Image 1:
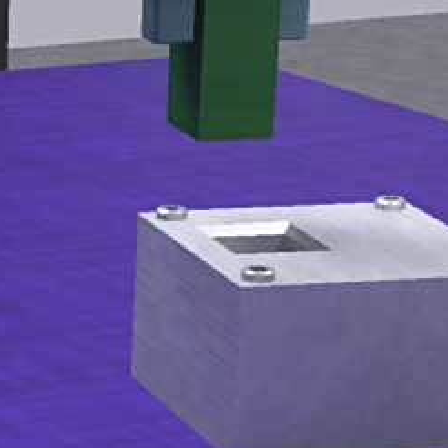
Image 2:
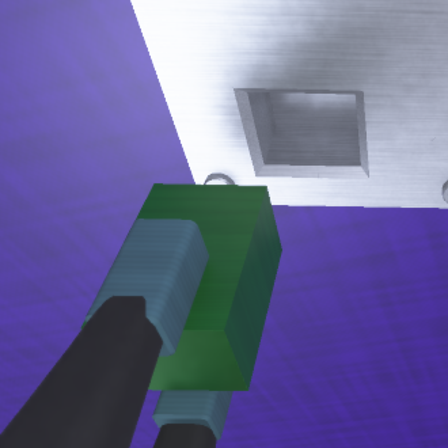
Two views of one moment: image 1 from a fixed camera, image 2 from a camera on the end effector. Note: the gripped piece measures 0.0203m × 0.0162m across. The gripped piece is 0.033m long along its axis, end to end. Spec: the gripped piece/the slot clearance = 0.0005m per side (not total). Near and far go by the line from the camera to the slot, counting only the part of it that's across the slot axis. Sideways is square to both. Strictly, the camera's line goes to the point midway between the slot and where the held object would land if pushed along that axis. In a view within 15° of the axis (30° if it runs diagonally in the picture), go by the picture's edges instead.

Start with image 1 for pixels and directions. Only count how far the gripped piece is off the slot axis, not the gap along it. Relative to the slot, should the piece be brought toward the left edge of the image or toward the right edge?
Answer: It should be brought toward the right edge.
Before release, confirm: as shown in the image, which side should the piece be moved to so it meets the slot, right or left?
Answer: Right
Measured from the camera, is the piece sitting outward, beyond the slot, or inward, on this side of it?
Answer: Outward
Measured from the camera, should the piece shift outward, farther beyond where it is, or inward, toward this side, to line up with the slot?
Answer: Inward
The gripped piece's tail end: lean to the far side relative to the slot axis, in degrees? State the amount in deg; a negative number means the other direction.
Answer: 0.0
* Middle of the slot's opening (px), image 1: [263, 238]
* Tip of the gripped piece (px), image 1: [219, 130]
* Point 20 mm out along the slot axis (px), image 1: [268, 140]
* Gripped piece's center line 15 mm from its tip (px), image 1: [222, 57]
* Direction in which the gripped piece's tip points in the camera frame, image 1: [-0.01, 0.93, 0.36]
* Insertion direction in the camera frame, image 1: [-0.01, 0.93, 0.36]
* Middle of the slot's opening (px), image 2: [305, 136]
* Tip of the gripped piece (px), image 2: [221, 218]
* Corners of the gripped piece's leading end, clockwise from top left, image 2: [154, 183], [267, 185], [282, 249], [181, 248]
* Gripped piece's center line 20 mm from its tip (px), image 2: [193, 297]
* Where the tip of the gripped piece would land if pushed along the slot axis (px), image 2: [243, 158]
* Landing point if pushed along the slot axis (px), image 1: [214, 223]
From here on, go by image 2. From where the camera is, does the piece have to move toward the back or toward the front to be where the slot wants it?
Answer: front
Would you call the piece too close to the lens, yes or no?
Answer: No
